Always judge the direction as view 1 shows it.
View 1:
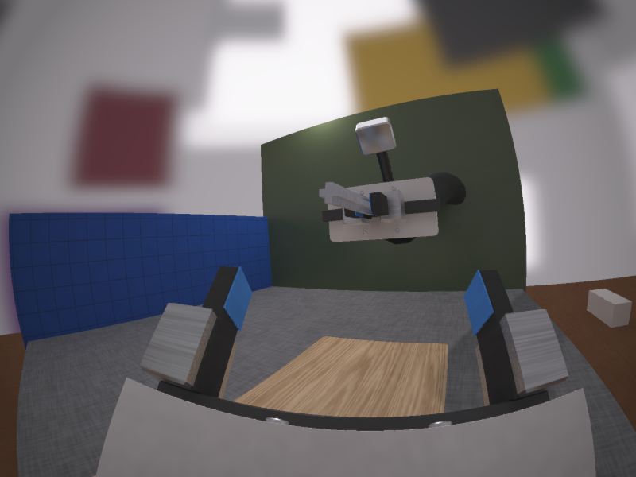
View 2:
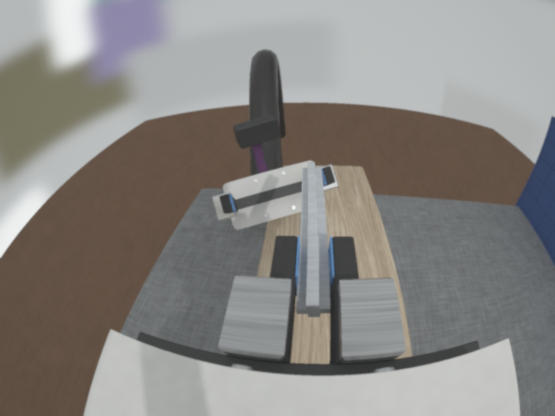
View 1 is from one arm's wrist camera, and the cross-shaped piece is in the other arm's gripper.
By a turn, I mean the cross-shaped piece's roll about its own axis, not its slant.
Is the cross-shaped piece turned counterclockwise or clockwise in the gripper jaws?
clockwise
